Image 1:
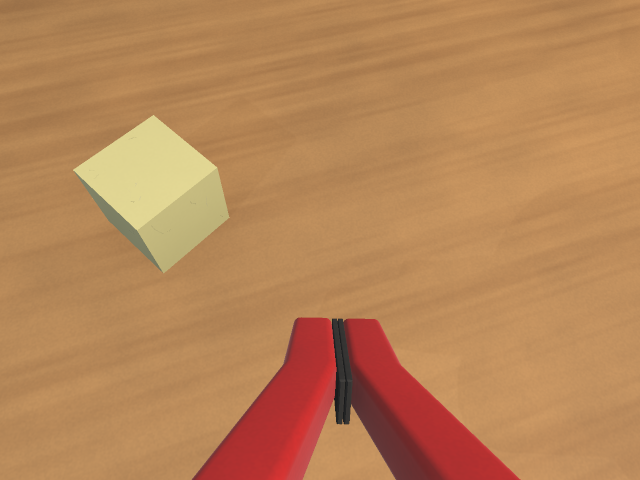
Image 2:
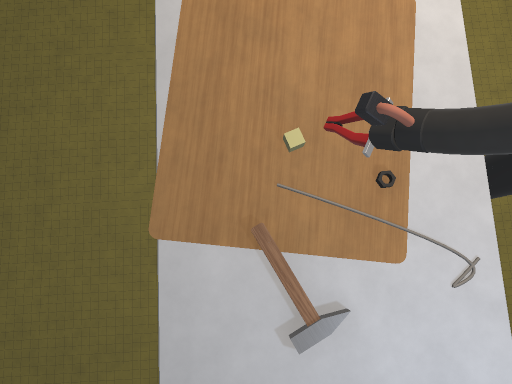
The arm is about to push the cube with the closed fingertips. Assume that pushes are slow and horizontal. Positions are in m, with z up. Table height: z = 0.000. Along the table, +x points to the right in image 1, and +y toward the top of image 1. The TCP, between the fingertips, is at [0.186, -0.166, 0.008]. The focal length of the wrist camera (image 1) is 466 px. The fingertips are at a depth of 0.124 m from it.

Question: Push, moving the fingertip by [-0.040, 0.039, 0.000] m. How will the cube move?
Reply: It slides, and turns counterclockwise by about 15° (seen from above).

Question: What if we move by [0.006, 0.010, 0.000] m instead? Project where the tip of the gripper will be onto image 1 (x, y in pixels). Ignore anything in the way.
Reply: [355, 301]
